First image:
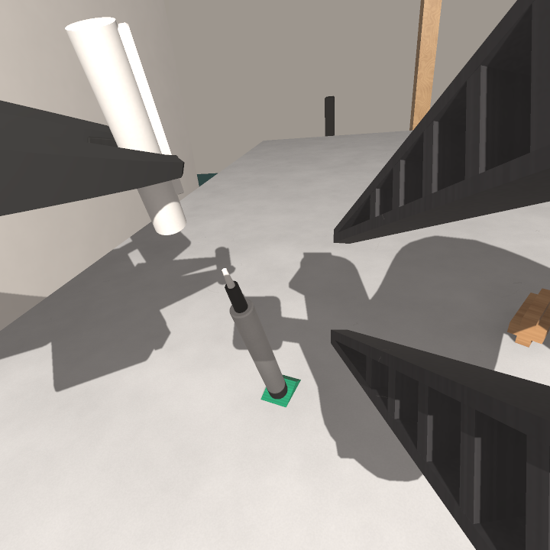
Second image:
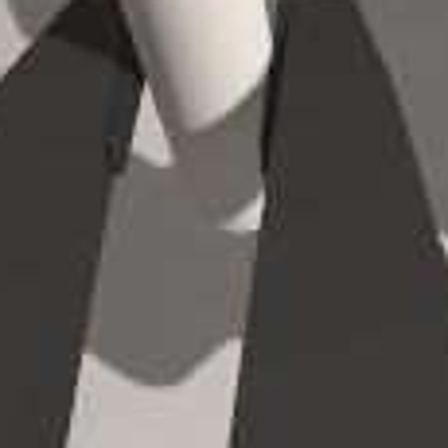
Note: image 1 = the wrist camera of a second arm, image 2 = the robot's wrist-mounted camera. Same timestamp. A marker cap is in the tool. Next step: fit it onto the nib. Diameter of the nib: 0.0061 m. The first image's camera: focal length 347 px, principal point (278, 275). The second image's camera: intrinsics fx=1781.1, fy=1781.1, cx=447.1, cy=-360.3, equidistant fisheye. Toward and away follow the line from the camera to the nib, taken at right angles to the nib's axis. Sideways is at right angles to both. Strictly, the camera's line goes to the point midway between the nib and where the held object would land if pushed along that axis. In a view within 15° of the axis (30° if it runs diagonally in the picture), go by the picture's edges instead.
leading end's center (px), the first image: (171, 225)
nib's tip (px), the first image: (224, 269)
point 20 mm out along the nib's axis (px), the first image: (205, 228)
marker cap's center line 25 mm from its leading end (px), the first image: (143, 156)
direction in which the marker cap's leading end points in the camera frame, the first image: [0.08, 0.67, 0.74]
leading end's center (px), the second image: (240, 180)
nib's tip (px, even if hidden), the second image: (353, 173)
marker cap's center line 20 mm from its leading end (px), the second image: (216, 89)
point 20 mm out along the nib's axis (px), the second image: (316, 107)
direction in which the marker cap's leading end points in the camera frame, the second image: [0.00, 0.64, 0.77]
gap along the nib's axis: 24.0 mm
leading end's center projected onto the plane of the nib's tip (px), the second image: (294, 251)
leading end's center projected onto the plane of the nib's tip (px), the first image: (197, 275)
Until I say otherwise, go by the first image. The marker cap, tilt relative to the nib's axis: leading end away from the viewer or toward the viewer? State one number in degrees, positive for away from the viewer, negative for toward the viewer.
6
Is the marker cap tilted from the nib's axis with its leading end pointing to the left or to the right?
left
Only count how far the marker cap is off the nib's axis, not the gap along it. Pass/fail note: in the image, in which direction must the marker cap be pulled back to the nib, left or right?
Right
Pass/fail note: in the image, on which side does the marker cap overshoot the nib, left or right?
Left
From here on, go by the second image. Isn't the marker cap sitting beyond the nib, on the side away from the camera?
No
